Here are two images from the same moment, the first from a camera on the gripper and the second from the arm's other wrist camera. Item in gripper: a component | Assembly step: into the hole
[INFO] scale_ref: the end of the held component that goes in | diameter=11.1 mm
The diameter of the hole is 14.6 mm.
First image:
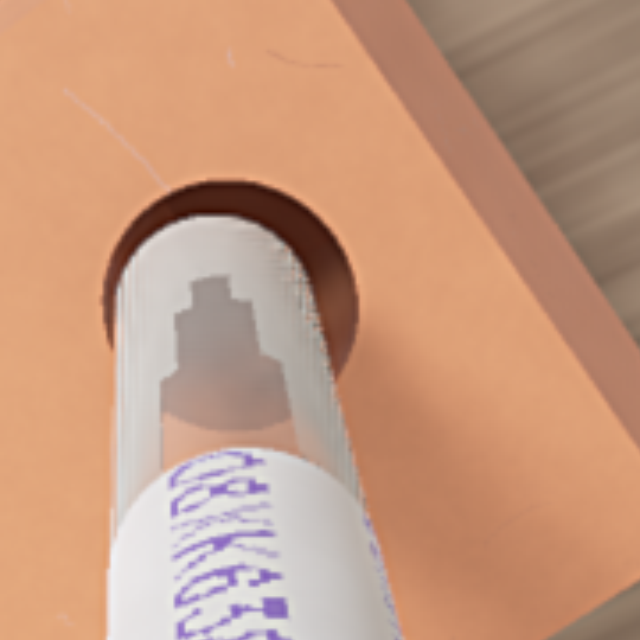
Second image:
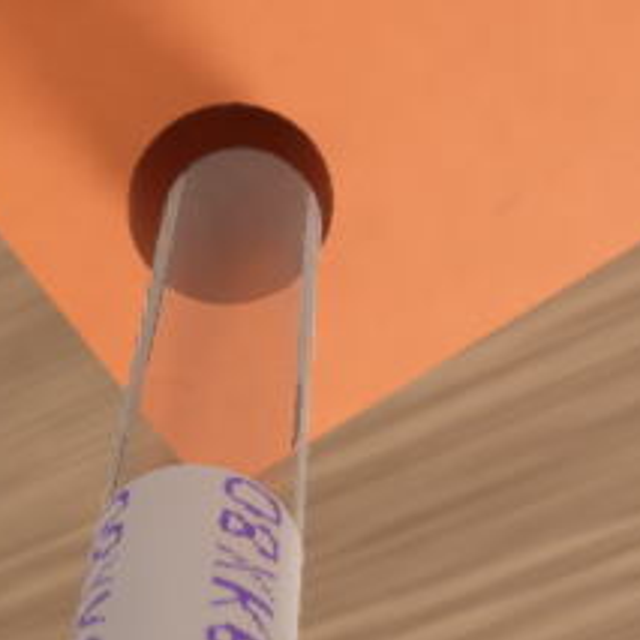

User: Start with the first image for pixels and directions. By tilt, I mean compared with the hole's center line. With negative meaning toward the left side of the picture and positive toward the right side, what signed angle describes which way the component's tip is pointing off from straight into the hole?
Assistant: -5°
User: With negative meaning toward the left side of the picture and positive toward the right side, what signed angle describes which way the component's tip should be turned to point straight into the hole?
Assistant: +5°
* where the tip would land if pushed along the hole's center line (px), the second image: (241, 212)
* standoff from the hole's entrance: 0.002 m
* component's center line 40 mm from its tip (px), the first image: (245, 572)
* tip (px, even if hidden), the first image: (214, 311)
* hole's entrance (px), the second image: (230, 208)
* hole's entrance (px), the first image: (230, 308)
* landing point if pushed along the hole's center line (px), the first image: (216, 303)
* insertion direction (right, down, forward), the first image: [0.01, -0.48, 0.88]
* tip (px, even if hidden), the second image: (242, 222)
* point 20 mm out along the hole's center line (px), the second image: (240, 344)
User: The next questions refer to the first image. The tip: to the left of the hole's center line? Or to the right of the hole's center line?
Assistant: left
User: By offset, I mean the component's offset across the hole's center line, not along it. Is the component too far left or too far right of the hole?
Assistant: left
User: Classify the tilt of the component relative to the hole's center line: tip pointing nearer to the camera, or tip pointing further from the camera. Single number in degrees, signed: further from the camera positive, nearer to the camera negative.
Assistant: 2
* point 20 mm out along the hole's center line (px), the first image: (207, 422)
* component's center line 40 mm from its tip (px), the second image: (198, 548)
